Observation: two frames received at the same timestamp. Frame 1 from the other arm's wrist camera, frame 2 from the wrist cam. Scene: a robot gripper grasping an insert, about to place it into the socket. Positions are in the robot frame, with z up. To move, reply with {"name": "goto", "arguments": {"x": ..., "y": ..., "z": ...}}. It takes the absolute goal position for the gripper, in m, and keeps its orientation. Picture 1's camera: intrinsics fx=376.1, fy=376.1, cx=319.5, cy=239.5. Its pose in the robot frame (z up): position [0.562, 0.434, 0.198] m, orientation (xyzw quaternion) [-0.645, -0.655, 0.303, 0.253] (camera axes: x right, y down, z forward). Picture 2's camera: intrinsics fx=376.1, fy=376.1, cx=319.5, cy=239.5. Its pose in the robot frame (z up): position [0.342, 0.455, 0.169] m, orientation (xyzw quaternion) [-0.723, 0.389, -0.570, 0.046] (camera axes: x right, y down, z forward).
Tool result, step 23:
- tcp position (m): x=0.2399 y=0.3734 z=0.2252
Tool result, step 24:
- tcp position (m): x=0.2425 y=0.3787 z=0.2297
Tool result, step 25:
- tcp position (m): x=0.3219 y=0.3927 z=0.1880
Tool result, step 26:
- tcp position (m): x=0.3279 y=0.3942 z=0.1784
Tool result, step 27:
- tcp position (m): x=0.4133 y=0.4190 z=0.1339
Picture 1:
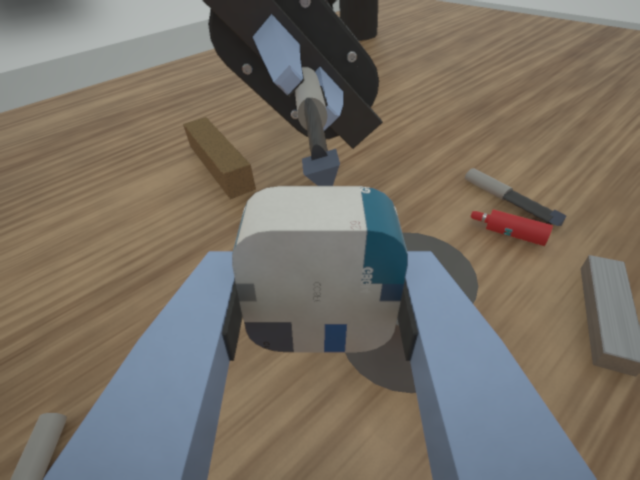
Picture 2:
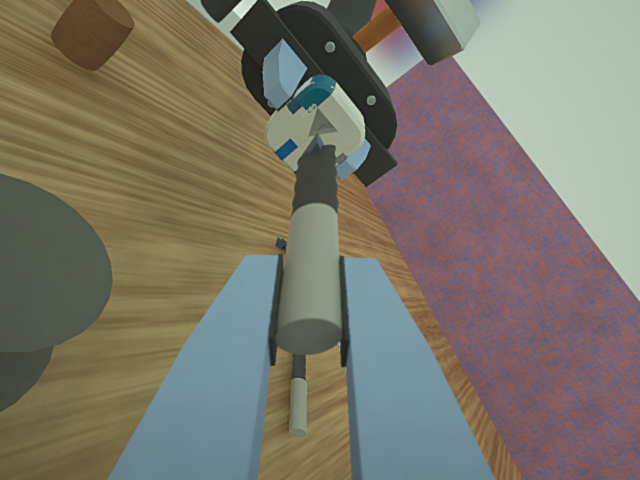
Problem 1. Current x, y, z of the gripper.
x=0.4133 y=0.4190 z=0.1339
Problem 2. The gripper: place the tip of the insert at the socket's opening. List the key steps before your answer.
Now at x=0.4133 y=0.4190 z=0.1339
Move by x=0.0230 y=0.0013 z=0.0017
x: 0.4133 + 0.0230 = 0.4363
y: 0.4190 + 0.0013 = 0.4203
z: 0.1339 + 0.0017 = 0.1356
Answer: {"name": "goto", "arguments": {"x": 0.4363, "y": 0.4203, "z": 0.1356}}
